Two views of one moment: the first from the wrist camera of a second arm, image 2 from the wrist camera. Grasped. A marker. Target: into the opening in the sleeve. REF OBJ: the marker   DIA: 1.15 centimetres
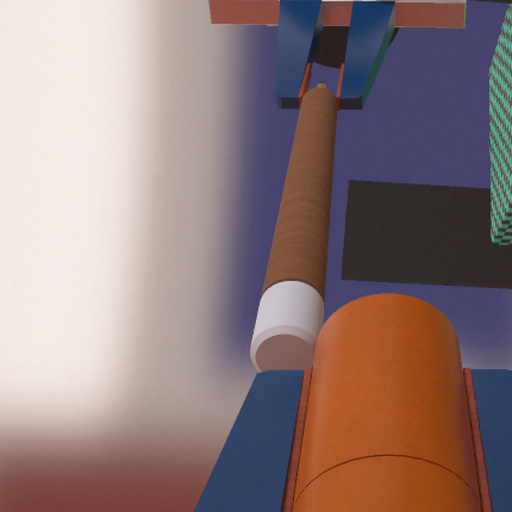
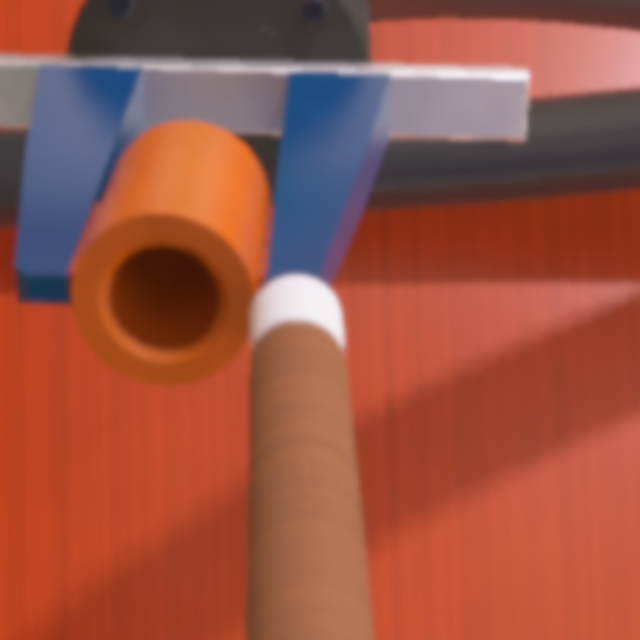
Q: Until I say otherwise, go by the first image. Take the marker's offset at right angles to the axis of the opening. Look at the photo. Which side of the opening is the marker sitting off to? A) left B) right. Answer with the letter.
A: A

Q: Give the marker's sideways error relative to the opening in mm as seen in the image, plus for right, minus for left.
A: -16 mm

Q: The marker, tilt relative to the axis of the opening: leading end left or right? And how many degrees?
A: 2° right

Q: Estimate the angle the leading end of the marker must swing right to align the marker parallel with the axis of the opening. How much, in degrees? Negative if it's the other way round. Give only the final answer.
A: -2

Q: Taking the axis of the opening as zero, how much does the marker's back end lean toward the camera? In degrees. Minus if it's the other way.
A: -1

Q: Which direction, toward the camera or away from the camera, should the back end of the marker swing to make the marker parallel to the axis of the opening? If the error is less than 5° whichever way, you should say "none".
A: none

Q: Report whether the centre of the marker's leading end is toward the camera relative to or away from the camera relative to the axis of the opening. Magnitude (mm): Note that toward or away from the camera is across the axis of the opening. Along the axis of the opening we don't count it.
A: 3 mm away

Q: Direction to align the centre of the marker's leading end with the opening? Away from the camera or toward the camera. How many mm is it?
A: 3 mm toward
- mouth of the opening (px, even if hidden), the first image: (388, 352)
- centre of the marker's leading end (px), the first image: (285, 357)
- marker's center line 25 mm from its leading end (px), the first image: (296, 274)
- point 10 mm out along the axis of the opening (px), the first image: (388, 315)
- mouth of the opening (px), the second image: (163, 302)
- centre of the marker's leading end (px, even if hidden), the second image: (295, 315)
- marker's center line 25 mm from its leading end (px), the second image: (299, 400)
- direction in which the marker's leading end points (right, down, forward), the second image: [-0.07, -0.52, 0.85]
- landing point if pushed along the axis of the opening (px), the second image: (295, 314)
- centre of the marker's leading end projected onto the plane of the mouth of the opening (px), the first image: (284, 359)

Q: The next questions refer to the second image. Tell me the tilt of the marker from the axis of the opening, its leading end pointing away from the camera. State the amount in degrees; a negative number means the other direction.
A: -1

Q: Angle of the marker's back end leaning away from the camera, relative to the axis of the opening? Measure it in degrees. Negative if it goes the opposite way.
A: +1
